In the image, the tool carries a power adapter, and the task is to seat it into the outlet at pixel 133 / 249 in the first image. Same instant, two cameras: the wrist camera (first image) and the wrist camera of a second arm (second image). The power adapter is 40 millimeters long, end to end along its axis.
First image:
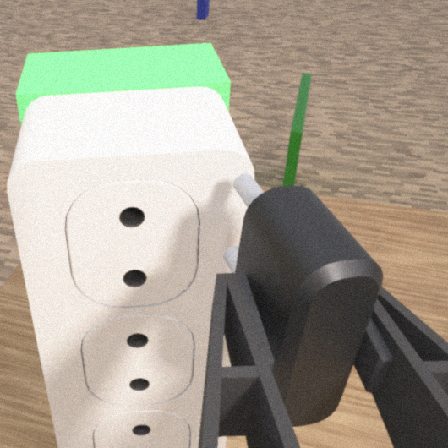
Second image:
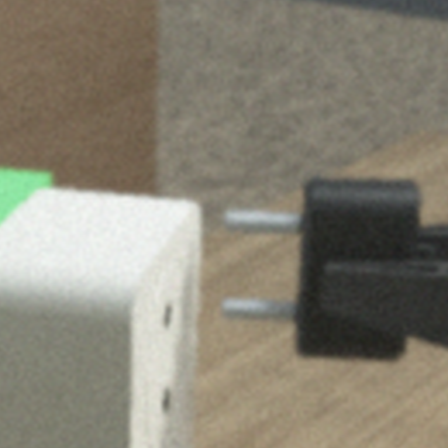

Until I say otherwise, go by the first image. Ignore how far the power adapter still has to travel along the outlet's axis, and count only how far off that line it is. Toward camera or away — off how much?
8.2 mm toward the camera.

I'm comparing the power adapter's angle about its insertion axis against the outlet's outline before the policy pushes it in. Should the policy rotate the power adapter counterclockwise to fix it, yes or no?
Yes.

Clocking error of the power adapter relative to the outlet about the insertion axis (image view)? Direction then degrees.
CW 3 deg

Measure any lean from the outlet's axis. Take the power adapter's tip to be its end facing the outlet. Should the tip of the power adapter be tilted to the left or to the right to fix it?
The tip should be tilted to the right.

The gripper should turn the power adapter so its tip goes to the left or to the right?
So the tip goes to the right.

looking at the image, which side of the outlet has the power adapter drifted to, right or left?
right

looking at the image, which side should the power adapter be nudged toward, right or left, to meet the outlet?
left

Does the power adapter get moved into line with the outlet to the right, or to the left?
left
